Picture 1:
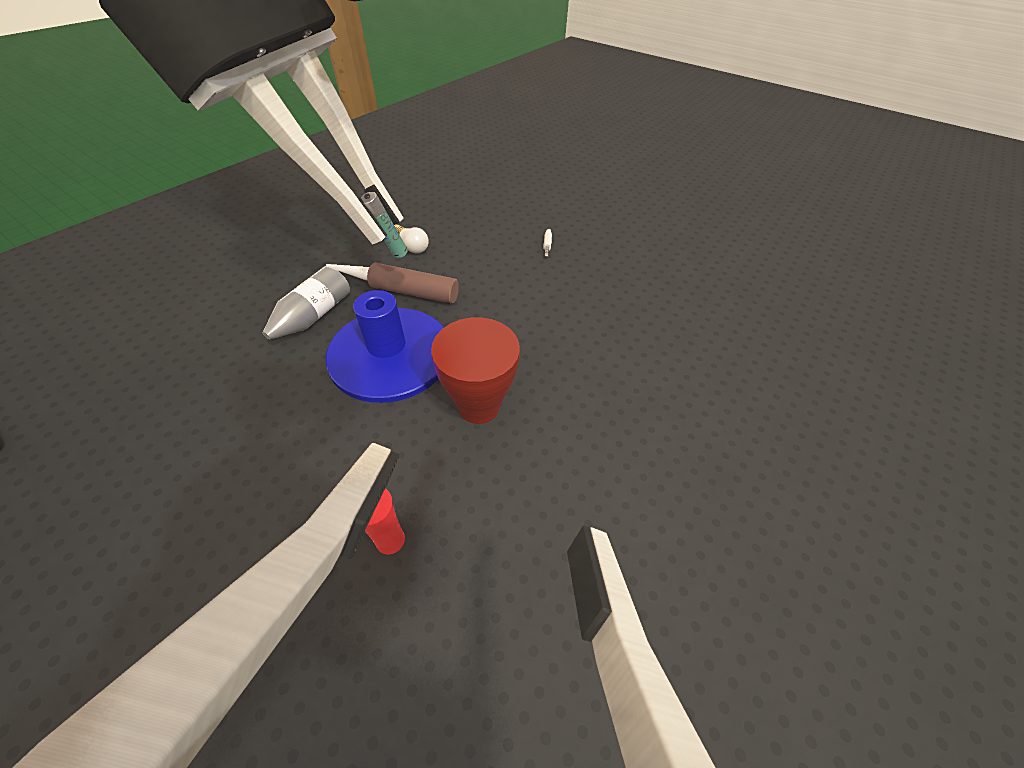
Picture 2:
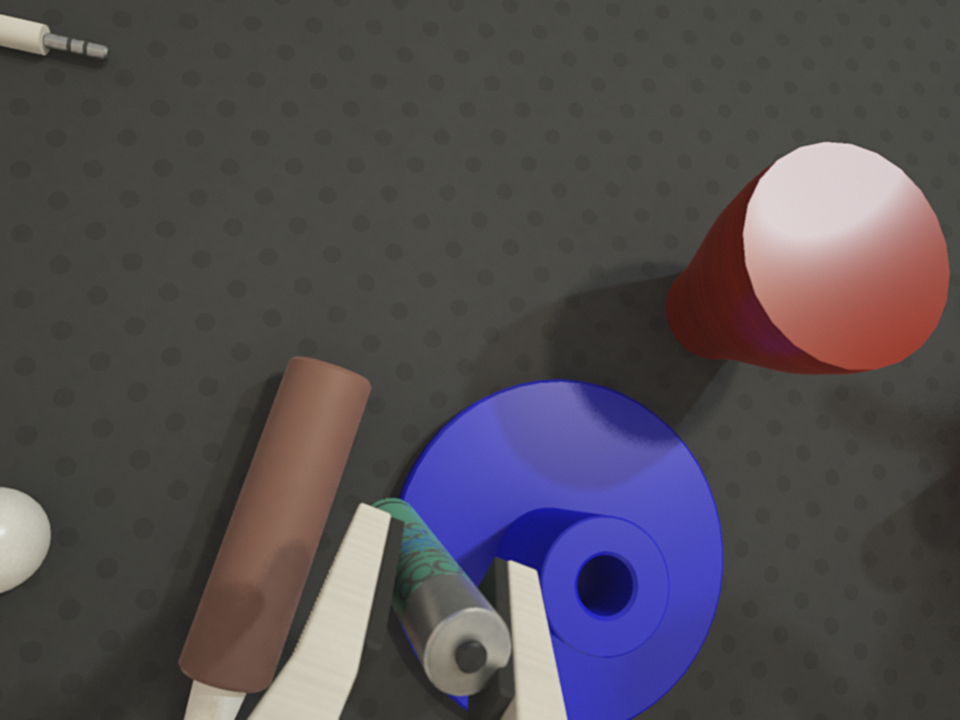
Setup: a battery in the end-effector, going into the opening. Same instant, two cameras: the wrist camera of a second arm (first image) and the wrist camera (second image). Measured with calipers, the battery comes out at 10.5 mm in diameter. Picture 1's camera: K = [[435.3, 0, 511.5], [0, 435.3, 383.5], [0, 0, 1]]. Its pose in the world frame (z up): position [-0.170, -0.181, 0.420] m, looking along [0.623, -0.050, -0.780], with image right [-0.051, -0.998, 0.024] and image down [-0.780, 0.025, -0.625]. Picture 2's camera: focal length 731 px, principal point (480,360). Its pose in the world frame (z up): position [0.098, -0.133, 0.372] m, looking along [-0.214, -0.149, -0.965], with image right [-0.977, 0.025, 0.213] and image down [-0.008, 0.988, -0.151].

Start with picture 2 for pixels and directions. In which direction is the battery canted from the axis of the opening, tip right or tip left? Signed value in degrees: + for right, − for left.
-7
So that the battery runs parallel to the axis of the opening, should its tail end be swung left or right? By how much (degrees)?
left, 7°
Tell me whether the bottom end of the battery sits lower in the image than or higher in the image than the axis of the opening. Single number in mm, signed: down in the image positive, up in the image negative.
-12.1
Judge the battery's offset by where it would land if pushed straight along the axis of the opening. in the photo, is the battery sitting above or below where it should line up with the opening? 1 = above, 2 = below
1
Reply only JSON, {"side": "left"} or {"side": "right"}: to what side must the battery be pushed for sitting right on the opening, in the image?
{"side": "right"}
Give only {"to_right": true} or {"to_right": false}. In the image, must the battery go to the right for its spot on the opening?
{"to_right": true}
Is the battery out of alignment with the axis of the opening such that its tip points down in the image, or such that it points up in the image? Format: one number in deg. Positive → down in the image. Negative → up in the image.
-15
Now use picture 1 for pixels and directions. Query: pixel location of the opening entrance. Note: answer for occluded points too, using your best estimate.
(374,303)
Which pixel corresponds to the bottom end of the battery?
(400,252)
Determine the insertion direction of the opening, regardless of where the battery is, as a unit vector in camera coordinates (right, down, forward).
[-0.02, 0.62, 0.78]
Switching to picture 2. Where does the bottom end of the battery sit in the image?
(387,527)
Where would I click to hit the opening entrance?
(606,586)
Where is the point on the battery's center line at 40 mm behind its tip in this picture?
(458,637)
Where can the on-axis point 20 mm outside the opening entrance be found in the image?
(653,603)
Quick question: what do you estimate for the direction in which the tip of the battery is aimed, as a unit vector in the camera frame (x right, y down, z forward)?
[-0.33, -0.11, 0.94]
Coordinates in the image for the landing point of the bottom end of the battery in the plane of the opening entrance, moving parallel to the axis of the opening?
(383,524)
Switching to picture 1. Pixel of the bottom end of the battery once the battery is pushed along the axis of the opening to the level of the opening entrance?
(402,262)
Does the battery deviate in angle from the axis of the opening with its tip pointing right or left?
right
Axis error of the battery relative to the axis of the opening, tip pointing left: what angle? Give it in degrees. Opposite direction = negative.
-17
